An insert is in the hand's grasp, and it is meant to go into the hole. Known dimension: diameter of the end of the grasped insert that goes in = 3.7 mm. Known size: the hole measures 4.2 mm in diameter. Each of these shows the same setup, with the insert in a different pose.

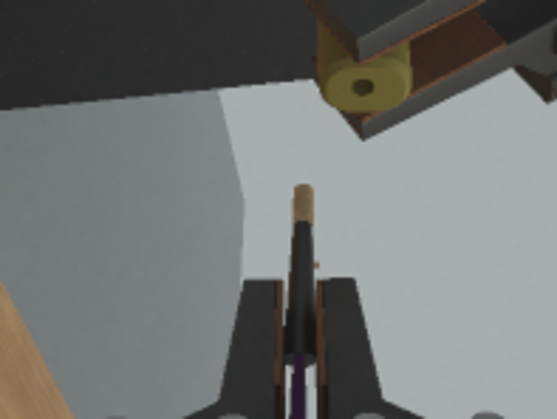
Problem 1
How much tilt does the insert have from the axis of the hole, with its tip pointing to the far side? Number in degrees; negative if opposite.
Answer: -1

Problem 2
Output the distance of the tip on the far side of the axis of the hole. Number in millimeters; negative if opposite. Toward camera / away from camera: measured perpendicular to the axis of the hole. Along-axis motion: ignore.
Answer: 13.3

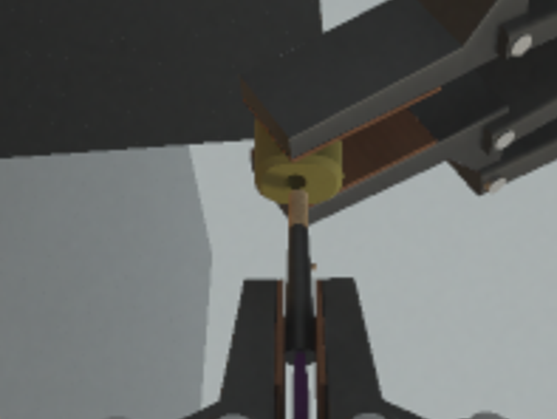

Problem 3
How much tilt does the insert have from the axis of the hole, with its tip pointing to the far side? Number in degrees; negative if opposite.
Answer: 0

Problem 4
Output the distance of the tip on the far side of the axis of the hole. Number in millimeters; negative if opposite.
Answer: 1.0

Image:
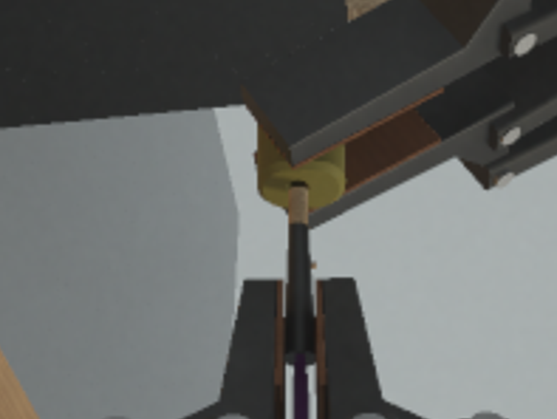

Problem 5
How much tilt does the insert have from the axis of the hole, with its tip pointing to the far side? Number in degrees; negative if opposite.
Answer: 0

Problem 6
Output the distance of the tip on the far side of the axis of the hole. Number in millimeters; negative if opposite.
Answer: -0.2

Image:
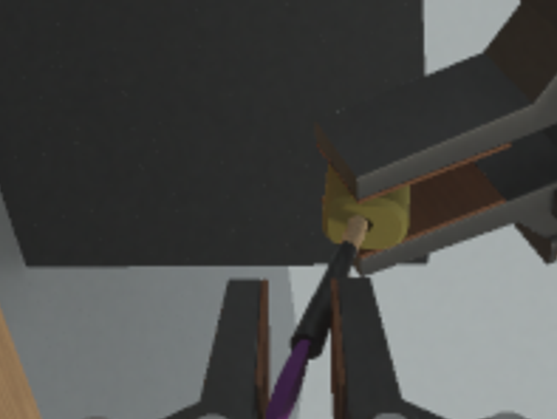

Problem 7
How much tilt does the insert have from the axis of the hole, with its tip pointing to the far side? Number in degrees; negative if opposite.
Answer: 6

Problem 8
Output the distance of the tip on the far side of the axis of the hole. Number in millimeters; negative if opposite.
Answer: -0.9

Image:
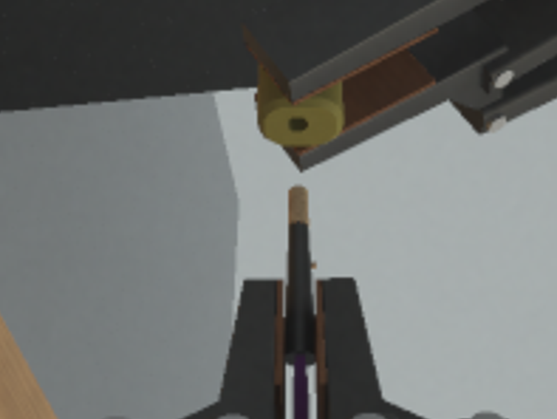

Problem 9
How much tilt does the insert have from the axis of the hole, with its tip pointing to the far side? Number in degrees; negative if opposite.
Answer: 0

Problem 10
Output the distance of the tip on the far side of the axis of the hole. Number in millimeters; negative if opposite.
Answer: 0.0

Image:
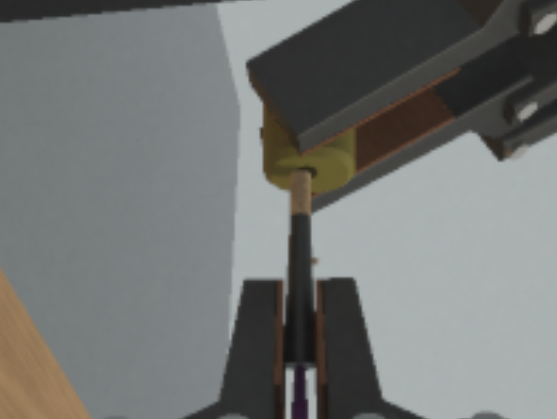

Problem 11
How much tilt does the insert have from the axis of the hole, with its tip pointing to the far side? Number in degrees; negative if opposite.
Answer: -8

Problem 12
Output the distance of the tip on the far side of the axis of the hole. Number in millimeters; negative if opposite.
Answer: 0.0
